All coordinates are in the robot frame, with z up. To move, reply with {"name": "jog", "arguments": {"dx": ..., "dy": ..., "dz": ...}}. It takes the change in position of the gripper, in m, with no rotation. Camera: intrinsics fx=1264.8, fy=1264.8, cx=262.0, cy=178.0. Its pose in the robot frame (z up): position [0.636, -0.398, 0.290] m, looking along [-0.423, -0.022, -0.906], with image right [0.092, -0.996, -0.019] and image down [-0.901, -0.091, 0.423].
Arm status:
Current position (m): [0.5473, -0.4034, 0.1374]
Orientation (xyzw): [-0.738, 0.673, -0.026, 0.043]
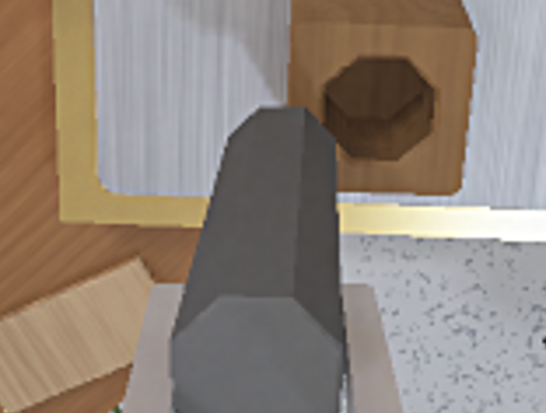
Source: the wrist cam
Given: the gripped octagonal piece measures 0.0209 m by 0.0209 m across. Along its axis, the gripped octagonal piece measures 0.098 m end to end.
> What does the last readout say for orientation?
[-0.738, 0.673, -0.026, 0.043]

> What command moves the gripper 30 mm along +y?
{"name": "jog", "arguments": {"dx": 0.0000, "dy": 0.0300, "dz": 0.0000}}

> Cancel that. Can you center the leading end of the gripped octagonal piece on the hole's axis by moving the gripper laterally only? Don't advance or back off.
{"name": "jog", "arguments": {"dx": 0.0100, "dy": -0.0180, "dz": 0.0000}}
